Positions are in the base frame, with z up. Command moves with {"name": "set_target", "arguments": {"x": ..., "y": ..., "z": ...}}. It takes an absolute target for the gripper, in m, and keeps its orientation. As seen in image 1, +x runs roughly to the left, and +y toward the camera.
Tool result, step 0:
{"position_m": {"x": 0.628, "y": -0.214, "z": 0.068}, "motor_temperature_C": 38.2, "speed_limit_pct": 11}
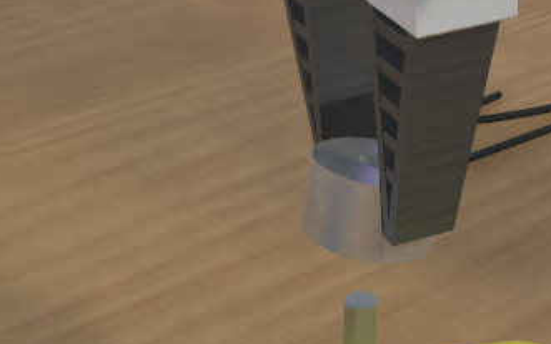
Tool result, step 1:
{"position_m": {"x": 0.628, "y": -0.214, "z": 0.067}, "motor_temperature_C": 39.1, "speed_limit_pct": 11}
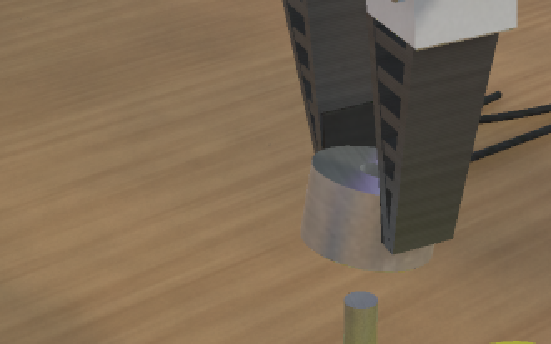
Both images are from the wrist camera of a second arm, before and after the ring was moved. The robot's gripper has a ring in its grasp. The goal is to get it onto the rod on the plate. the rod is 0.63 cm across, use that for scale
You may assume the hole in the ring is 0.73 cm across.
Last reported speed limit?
11%
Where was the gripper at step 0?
{"x": 0.628, "y": -0.214, "z": 0.068}
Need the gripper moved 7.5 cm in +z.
{"name": "set_target", "arguments": {"x": 0.628, "y": -0.214, "z": 0.142}}
